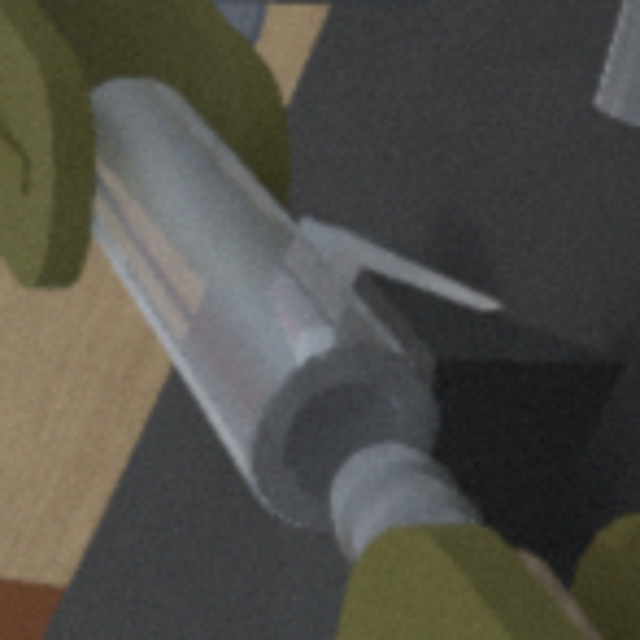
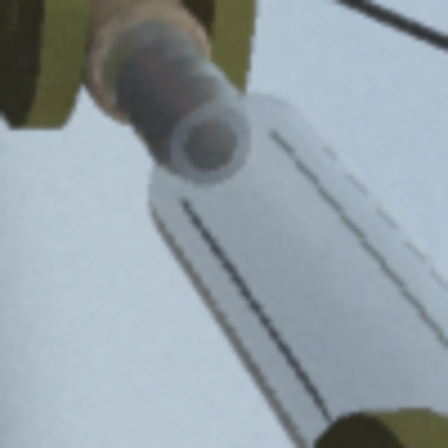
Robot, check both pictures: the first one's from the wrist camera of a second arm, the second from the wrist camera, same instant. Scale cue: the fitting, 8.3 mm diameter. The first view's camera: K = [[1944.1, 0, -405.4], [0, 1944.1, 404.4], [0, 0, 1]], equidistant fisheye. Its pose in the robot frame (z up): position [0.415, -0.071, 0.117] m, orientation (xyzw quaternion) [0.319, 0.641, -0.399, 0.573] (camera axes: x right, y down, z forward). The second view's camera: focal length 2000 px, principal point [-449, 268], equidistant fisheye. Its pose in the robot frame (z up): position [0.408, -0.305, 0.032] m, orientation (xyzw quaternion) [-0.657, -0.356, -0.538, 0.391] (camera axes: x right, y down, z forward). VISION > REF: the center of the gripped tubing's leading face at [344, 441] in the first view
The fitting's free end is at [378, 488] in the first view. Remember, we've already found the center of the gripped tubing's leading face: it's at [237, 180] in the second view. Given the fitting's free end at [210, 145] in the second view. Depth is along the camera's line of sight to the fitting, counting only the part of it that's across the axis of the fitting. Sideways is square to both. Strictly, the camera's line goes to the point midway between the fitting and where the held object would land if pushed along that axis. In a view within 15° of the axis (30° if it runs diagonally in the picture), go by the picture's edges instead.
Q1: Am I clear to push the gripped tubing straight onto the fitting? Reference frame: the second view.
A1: Yes. It's lined up and straight, so guide it straight on.
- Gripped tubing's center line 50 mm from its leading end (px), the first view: [140, 166]
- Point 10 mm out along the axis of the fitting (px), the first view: [324, 413]
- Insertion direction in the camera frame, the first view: [0.02, 0.46, -0.89]
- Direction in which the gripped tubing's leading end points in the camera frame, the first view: [0.02, 0.46, -0.89]
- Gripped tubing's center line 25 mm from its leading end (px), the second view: [368, 354]
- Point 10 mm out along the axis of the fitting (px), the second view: [255, 203]
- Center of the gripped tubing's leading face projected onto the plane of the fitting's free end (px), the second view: [210, 145]
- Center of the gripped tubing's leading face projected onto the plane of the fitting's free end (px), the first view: [378, 488]
